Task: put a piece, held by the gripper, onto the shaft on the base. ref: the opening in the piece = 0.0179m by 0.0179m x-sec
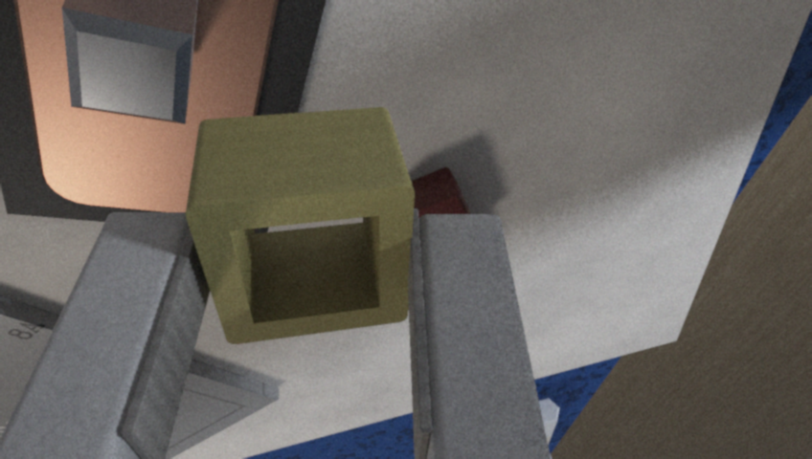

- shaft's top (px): x=128, y=79
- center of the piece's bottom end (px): x=304, y=185
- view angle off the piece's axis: 38°
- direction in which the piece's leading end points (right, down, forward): [-0.19, -0.68, 0.71]
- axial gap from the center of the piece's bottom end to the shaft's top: 15.0 mm
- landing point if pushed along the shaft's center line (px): x=298, y=126
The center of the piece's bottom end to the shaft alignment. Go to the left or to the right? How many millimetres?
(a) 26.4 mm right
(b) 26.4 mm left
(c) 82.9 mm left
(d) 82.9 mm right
b
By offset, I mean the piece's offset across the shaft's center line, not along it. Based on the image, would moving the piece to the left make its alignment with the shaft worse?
No
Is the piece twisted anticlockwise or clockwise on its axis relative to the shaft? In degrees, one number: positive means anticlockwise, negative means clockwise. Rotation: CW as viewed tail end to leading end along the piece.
+17
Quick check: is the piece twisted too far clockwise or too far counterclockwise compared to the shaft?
counterclockwise
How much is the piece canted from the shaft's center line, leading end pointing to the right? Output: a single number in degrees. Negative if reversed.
+2
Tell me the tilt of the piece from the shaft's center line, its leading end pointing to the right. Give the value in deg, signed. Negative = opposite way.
+2
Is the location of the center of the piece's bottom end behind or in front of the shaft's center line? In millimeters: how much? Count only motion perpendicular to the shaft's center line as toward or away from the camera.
behind, 5.2 mm
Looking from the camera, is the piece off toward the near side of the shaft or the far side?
Far side
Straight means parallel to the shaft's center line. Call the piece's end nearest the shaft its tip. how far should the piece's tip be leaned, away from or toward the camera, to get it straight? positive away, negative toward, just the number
-5°
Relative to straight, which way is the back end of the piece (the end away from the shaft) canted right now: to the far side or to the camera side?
Camera side
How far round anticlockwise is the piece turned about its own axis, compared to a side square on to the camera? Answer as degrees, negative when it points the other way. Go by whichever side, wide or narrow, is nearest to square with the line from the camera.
+1
